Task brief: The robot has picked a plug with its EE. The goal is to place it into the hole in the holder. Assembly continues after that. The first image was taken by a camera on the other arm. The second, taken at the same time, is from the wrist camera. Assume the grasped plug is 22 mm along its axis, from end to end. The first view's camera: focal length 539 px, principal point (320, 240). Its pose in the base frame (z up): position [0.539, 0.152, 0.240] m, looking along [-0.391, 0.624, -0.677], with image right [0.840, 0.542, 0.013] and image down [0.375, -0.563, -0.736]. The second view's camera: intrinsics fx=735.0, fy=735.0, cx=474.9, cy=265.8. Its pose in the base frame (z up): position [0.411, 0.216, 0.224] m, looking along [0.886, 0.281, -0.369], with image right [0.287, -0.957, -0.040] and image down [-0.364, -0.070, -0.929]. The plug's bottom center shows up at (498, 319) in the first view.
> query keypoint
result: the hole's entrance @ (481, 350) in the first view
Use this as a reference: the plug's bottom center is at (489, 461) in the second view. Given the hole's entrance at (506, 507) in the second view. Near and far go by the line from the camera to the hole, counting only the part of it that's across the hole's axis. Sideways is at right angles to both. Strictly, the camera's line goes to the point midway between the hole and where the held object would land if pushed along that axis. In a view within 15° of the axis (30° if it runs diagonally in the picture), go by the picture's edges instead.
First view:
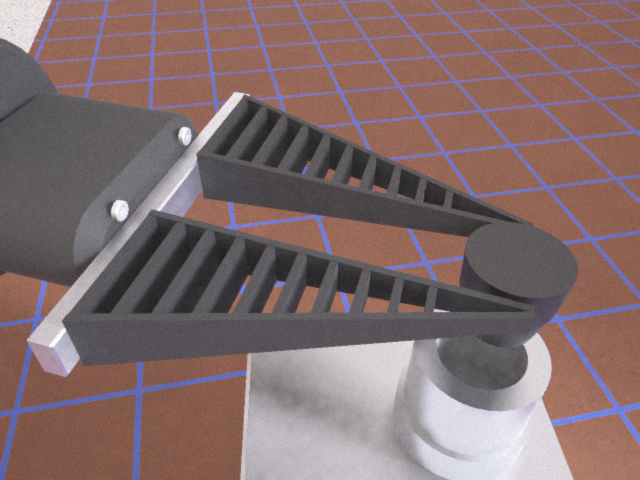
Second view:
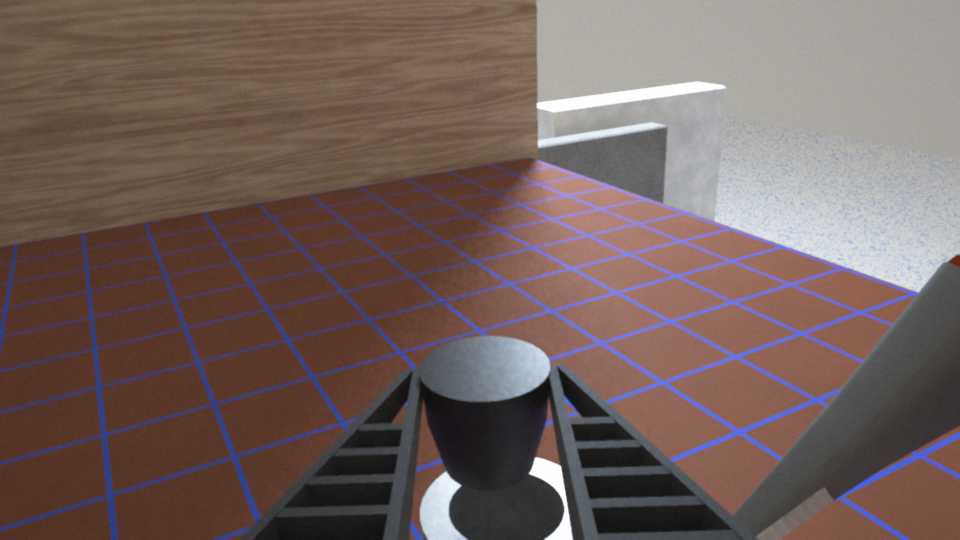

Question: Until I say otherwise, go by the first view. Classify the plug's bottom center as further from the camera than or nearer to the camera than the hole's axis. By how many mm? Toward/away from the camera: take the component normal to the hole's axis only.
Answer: further, 3.5 mm

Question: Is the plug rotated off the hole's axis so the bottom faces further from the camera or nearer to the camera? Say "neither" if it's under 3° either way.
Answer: neither

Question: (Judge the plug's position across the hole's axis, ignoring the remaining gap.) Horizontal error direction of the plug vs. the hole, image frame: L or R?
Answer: R

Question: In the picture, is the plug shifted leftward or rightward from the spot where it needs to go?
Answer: It's shifted rightward.
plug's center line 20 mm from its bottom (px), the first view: (518, 264)
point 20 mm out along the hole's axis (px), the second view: (503, 425)
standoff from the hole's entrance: 10.2 mm
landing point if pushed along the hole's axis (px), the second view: (490, 501)
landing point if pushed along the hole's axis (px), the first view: (489, 342)

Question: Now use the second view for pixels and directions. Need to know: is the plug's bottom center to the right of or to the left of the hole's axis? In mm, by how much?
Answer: left, 3.2 mm

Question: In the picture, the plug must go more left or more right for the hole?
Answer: More right

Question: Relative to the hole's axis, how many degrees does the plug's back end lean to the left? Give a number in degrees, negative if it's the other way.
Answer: 1
